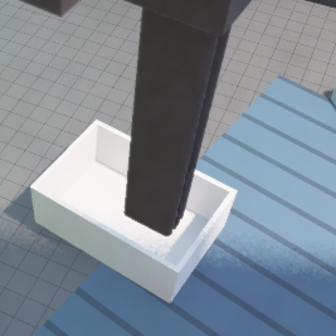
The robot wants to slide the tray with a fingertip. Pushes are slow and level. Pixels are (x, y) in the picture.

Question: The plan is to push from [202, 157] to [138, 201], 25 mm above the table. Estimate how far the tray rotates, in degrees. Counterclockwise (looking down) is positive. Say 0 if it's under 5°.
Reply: 0
